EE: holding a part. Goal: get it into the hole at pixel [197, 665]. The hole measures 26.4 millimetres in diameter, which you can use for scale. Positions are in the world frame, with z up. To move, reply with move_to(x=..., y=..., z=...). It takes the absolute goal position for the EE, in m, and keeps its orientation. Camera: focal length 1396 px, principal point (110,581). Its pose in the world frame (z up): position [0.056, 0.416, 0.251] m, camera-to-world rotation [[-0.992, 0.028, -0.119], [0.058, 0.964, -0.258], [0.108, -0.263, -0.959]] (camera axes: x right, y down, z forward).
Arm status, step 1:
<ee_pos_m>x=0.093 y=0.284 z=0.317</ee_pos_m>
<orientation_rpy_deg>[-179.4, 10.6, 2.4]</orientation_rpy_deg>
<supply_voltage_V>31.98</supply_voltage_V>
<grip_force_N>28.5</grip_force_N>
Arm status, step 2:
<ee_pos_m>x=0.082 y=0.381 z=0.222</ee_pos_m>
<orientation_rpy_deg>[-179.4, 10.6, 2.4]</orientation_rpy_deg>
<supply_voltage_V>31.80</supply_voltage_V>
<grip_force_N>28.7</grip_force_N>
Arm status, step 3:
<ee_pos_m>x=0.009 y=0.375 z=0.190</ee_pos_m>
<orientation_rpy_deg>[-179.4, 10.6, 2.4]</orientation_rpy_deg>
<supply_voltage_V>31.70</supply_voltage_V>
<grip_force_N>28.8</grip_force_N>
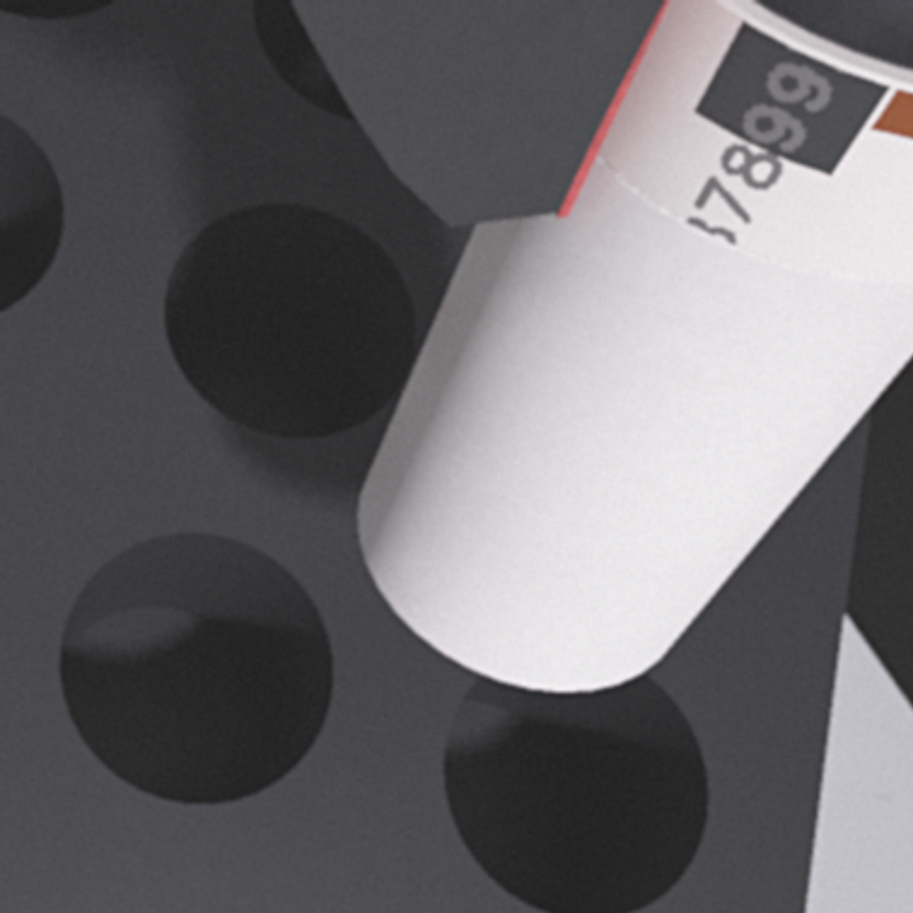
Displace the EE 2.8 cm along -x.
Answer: move_to(x=-0.019, y=0.375, z=0.190)

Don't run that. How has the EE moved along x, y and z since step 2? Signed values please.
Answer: x=-0.073 y=-0.006 z=-0.032

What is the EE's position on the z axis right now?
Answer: 0.190

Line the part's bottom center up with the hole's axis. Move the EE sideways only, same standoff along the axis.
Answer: move_to(x=0.030, y=0.377, z=0.190)
